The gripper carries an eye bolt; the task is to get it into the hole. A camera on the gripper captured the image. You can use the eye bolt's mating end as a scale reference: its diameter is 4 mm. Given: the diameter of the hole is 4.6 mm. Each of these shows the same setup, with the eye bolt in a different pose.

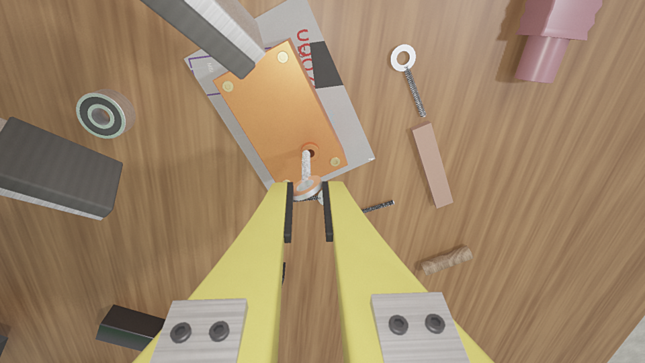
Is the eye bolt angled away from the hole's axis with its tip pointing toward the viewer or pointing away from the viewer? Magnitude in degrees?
0 degrees

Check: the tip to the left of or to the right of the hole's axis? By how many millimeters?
2 mm left

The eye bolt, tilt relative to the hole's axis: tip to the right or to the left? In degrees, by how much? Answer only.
0 degrees

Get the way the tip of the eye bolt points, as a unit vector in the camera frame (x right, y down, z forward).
[-0.04, -0.45, 0.89]

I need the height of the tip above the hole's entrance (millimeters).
1

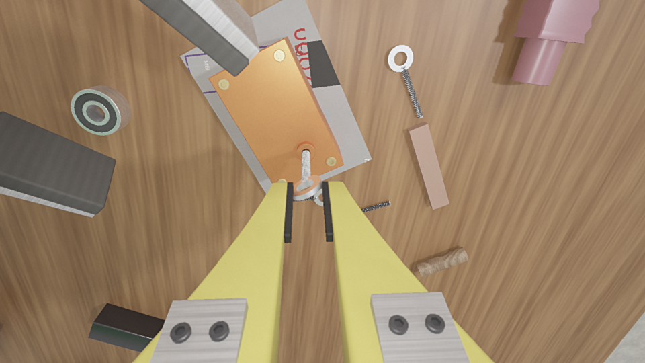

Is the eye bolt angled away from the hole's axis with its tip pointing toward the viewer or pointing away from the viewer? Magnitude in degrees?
0 degrees

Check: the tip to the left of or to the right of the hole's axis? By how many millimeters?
0 mm

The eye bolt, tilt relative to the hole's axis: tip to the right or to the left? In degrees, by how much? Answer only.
0 degrees

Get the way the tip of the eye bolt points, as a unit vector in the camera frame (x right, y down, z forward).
[-0.04, -0.45, 0.89]

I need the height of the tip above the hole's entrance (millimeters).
1
